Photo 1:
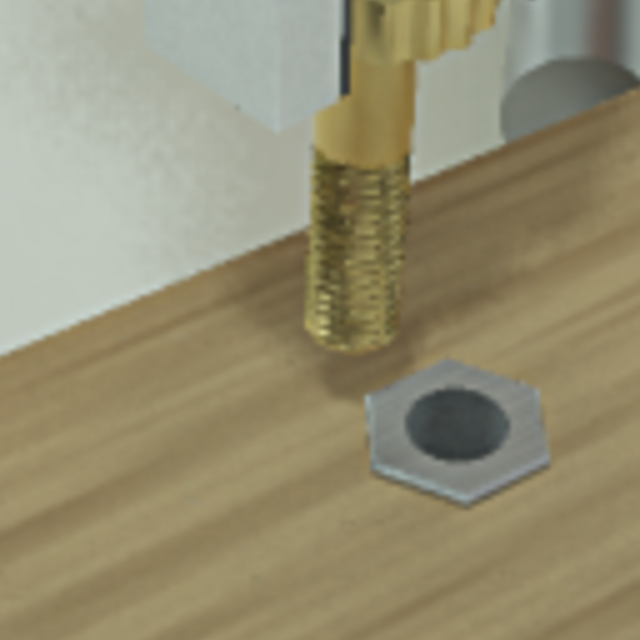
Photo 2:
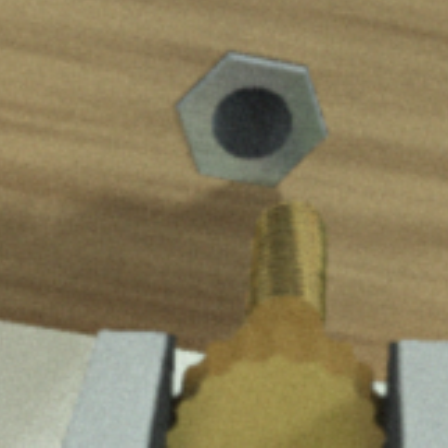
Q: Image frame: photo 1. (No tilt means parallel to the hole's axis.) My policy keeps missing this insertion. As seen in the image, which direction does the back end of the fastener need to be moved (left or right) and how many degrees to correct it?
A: Left, 2 degrees
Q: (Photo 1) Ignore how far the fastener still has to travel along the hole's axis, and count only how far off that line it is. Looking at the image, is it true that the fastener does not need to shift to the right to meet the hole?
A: No
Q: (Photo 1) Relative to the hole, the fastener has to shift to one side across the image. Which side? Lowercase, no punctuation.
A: right
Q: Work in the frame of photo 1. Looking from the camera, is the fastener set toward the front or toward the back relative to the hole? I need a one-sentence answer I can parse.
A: It is set toward the back.
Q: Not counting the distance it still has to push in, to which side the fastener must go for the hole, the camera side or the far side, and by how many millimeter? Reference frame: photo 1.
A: To the camera side, 2.3 mm.
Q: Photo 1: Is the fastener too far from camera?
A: Yes
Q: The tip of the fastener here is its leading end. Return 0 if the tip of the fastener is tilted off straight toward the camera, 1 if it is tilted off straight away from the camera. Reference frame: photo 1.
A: 0
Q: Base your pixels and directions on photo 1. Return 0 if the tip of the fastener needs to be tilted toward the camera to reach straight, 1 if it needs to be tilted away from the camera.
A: 1
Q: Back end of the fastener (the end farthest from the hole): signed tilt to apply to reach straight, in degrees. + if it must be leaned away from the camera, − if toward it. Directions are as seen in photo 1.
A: -2°
